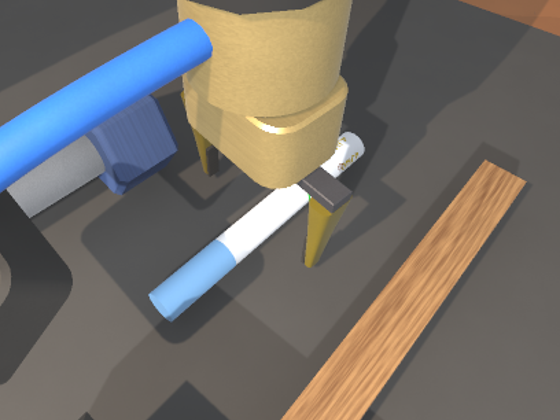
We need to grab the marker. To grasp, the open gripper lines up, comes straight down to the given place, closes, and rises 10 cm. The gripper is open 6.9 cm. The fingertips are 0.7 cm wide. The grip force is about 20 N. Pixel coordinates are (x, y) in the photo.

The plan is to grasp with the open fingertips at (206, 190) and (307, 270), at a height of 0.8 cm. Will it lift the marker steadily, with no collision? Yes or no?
Yes
